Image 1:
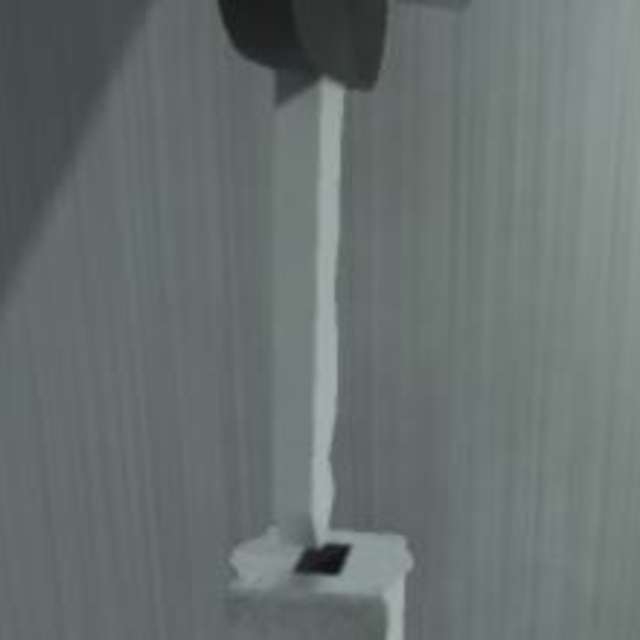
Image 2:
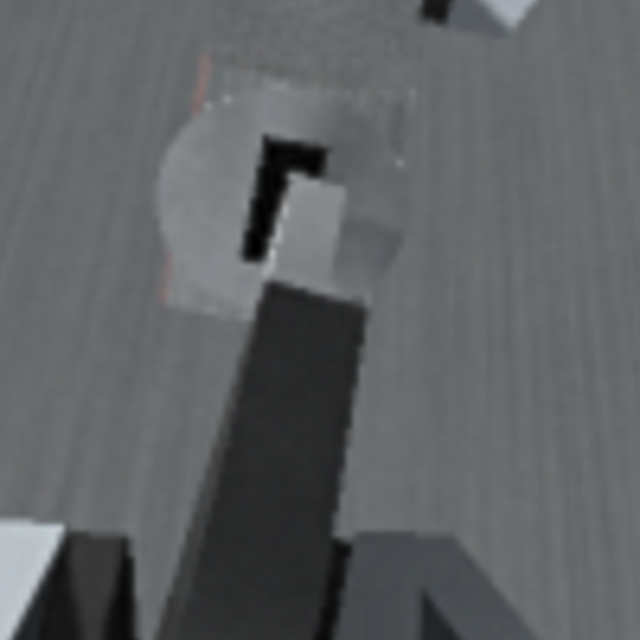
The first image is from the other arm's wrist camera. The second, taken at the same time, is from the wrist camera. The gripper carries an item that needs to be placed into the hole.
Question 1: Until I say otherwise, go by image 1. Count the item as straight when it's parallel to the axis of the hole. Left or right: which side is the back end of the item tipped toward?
Right
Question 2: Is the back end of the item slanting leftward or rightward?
It slants rightward.
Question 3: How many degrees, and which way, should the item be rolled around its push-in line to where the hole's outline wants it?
5° counterclockwise.
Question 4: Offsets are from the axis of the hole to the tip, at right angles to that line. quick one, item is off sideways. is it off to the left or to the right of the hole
to the left
